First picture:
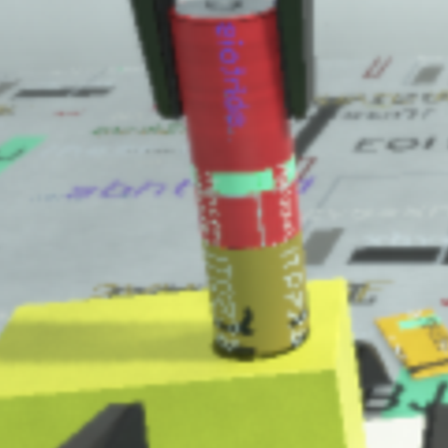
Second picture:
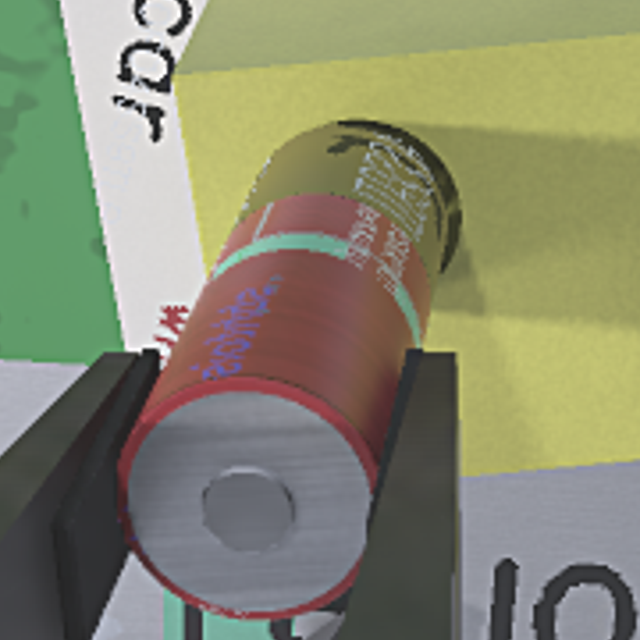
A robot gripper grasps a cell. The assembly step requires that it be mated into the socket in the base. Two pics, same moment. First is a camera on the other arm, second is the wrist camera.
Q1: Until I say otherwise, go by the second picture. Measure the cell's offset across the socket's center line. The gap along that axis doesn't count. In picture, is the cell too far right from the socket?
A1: No
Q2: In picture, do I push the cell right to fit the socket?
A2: Yes
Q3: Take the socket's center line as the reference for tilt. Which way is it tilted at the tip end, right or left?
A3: right
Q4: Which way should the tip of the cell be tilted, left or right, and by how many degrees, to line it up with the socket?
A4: Left, 3 degrees
